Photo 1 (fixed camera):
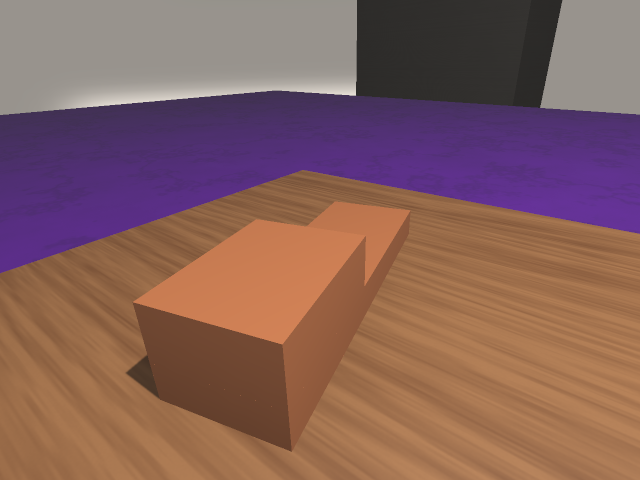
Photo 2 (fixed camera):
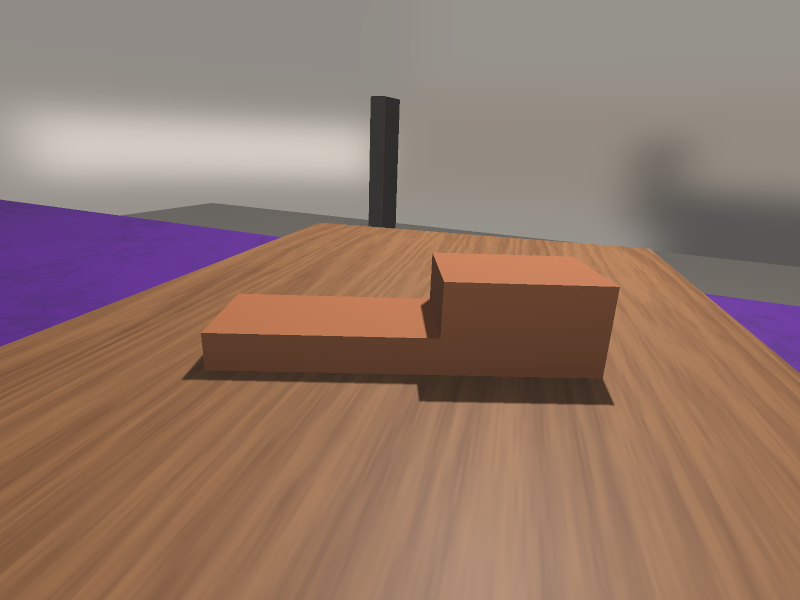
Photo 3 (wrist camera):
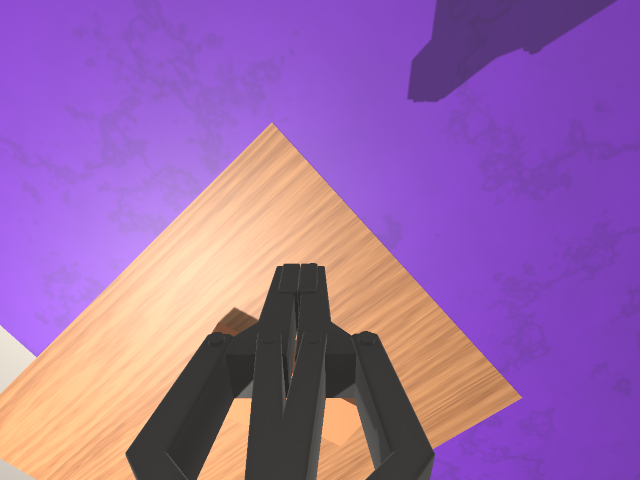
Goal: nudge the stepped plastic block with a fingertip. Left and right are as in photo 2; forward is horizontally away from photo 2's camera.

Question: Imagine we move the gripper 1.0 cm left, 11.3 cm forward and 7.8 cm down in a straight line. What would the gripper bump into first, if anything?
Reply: Nothing
